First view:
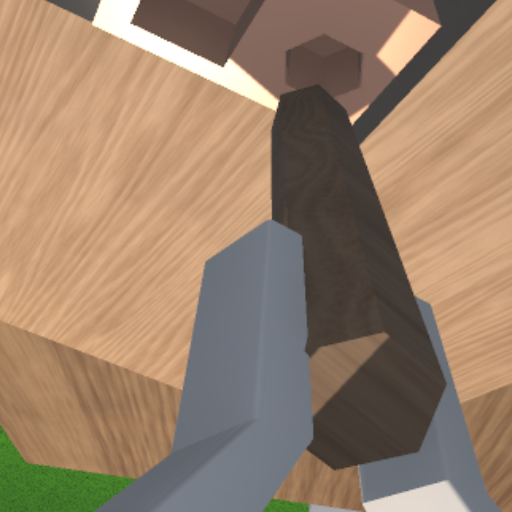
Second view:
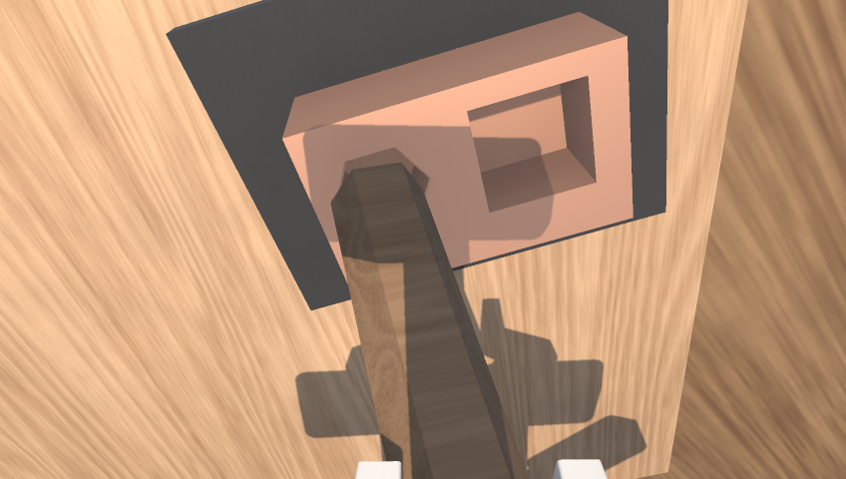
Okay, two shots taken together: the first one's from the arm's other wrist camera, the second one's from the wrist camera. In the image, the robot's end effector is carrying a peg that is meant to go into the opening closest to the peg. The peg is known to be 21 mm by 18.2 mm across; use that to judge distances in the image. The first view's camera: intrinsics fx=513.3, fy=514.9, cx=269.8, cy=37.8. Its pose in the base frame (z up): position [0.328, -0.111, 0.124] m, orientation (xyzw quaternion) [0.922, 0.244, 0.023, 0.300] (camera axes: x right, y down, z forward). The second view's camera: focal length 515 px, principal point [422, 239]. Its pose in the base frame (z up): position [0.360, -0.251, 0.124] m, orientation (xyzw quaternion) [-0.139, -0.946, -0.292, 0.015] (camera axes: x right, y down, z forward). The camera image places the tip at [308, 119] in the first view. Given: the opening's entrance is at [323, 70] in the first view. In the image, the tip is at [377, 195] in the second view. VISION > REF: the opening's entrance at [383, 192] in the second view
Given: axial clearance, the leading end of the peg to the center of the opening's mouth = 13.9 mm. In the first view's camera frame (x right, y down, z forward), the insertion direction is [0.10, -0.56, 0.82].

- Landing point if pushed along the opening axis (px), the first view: [310, 86]
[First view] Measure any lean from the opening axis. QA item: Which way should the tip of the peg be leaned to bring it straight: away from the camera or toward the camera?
The tip should be leaned 20.0° toward the camera.
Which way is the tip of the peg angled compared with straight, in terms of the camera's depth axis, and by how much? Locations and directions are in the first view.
Away from the camera, 20.0°
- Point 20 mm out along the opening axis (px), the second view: [387, 235]
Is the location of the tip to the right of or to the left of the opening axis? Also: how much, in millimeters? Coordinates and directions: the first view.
Left, 3.5 mm
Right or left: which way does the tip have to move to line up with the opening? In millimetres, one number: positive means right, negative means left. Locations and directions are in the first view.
+3.5
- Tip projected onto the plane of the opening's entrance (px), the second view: [375, 168]
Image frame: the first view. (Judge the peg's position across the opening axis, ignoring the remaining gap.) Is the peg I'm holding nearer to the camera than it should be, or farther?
It's farther than it should be.
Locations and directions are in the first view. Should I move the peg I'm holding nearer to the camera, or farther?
I should move it nearer.
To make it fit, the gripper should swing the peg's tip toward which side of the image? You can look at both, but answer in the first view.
Right
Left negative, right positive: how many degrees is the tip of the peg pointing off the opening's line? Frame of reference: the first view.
-5.8°
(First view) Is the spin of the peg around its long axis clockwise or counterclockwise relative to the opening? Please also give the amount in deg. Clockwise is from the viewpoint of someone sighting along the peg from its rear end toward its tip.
Clockwise, 14.9°
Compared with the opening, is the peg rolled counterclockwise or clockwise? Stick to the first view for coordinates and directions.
Clockwise
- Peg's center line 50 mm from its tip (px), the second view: [439, 409]
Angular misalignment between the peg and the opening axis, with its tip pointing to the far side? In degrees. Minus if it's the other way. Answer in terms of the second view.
-19.0
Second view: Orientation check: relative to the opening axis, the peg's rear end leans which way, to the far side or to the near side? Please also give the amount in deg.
Far side, 19.0°
